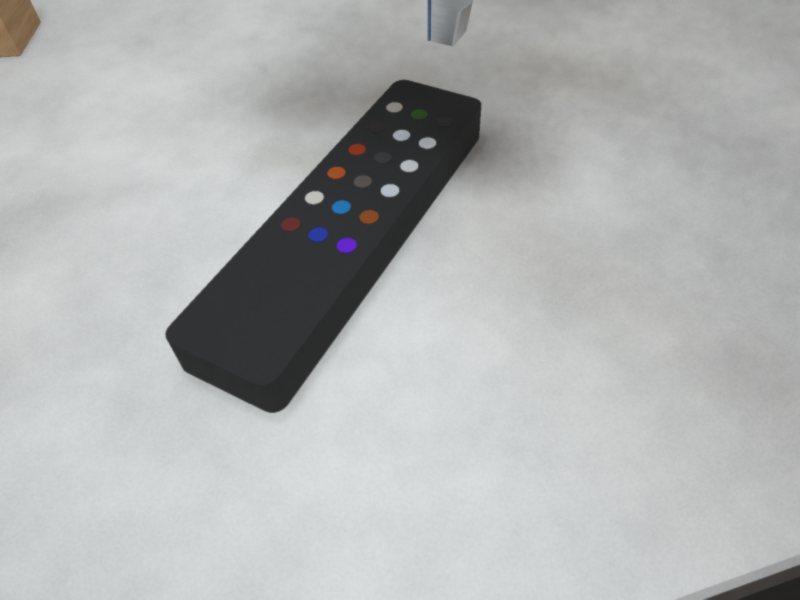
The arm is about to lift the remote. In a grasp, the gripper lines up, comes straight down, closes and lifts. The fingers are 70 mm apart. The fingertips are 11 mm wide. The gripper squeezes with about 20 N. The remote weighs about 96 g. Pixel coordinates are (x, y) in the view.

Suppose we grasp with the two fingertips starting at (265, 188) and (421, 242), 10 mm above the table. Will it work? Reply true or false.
true
